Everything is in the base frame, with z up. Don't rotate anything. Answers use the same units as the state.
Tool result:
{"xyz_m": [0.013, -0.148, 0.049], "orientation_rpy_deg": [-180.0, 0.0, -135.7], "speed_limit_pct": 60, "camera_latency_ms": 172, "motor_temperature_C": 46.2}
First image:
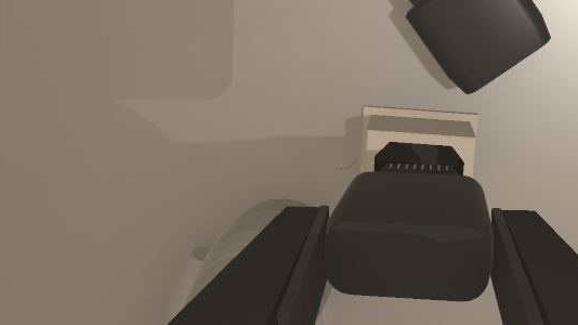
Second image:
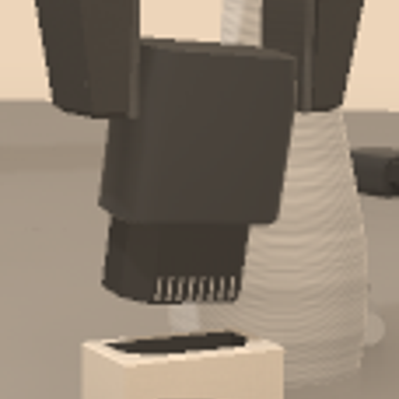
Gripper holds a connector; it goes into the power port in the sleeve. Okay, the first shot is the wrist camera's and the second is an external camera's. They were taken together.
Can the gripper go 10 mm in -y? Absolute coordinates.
[0.013, -0.158, 0.049]
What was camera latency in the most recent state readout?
172 ms
